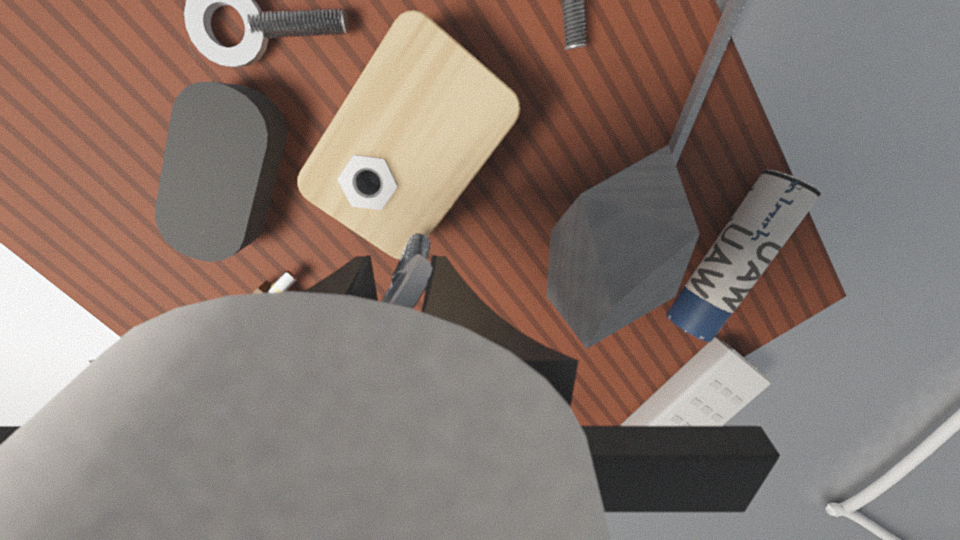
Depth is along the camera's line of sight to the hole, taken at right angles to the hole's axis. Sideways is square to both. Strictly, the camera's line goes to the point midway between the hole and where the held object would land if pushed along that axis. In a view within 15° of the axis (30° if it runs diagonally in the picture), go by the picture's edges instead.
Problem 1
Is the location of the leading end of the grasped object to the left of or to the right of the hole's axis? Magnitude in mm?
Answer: Right, 24.5 mm

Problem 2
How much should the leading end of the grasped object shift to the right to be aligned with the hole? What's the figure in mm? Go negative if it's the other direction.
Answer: -24.5

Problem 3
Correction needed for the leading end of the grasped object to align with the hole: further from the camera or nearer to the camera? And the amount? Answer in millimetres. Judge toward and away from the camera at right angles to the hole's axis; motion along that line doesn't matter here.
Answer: Nearer, 8.0 mm

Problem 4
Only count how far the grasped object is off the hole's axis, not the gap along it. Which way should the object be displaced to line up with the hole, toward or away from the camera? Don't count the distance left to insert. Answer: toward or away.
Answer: toward

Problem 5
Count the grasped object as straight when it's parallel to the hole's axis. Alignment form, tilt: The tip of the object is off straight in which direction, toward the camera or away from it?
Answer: The tip is off straight by 5° toward the camera.

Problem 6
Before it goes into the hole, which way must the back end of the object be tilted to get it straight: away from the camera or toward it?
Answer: The back end must be tilted 5° toward the camera.
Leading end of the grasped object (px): (419, 243)
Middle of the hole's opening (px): (367, 183)
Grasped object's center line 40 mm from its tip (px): (398, 300)
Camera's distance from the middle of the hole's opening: 14.6 cm
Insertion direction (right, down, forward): [-0.06, -0.36, 0.93]
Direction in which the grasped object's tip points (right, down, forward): [0.00, -0.42, 0.91]

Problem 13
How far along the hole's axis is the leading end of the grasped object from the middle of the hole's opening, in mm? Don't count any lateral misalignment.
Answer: Unclear from nearly end-on: about 0 to 12 mm. A side view would settle it.
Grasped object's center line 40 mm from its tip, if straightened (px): (407, 290)
